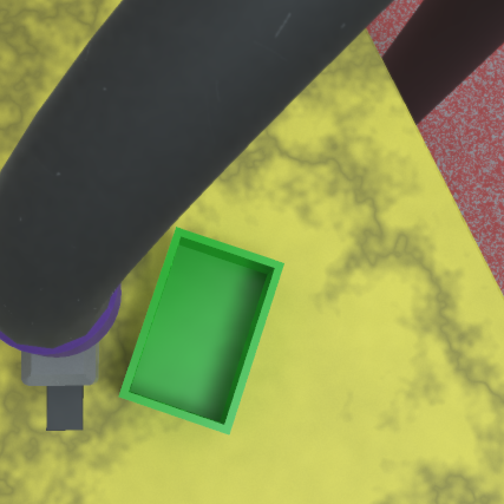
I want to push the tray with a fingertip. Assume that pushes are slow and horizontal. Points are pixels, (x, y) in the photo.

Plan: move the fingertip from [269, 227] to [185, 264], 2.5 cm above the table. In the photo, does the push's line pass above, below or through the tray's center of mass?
Above it

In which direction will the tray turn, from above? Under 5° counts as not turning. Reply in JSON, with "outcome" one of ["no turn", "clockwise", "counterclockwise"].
{"outcome": "counterclockwise"}
